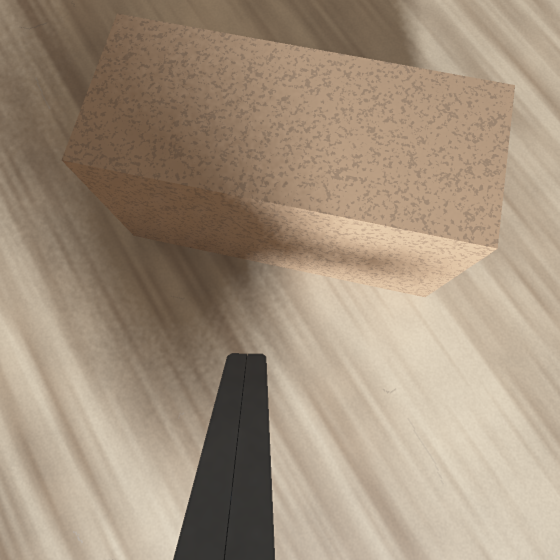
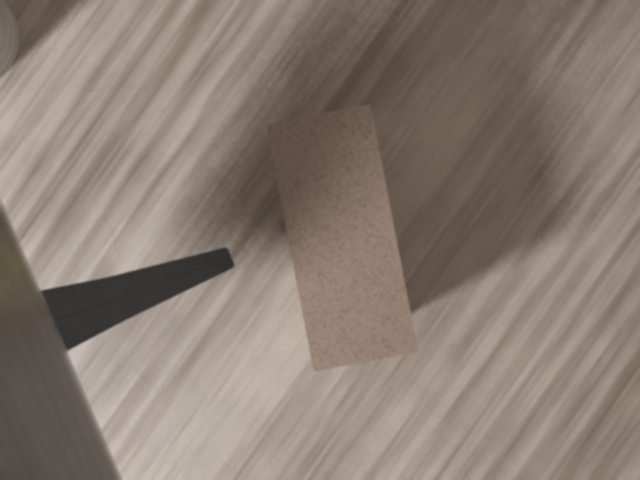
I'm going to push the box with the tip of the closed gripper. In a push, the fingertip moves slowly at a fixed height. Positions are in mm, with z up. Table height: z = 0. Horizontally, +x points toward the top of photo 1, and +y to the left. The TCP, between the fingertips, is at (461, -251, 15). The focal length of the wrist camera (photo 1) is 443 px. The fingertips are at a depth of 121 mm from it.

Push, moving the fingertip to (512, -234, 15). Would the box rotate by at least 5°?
Yes.

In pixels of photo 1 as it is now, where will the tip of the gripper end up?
(194, 188)

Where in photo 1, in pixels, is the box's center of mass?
(290, 173)

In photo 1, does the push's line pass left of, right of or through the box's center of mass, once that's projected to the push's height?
Left of it
